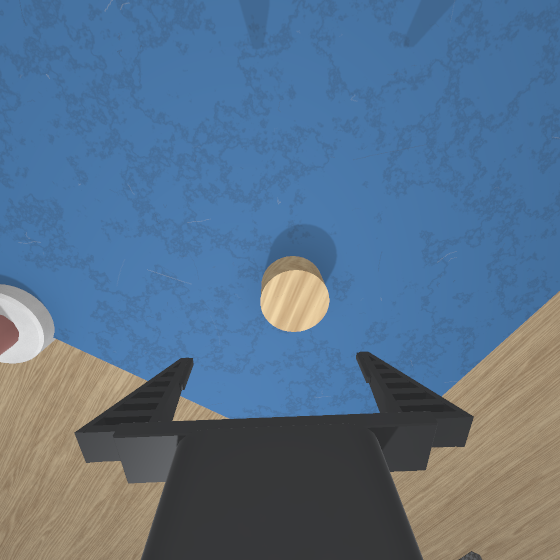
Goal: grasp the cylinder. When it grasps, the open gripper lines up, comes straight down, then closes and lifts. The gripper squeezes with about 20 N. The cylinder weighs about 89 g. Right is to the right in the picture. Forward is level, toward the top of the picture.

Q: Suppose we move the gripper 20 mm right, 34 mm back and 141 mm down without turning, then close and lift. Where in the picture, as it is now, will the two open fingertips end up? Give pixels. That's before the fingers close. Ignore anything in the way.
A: (251, 298) and (335, 296)

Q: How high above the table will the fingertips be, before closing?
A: 33 mm

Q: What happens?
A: It's held firmly, and lifts cleanly.

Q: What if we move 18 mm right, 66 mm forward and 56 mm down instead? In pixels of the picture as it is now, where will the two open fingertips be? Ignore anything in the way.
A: (233, 212) and (371, 209)

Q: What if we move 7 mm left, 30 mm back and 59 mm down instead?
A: (207, 344) and (320, 340)

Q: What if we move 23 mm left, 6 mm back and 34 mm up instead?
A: (120, 426) and (321, 418)

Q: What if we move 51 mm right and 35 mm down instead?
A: (288, 323) and (420, 319)

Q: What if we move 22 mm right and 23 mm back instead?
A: (239, 394) and (391, 388)

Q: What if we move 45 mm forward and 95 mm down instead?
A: (216, 231) and (328, 228)

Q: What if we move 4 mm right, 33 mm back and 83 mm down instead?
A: (227, 328) and (329, 325)

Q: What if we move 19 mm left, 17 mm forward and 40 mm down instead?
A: (175, 296) and (311, 292)
